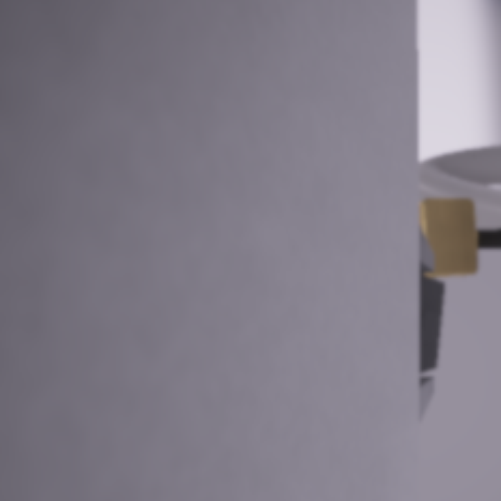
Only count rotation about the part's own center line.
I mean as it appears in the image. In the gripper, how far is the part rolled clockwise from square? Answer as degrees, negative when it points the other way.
6
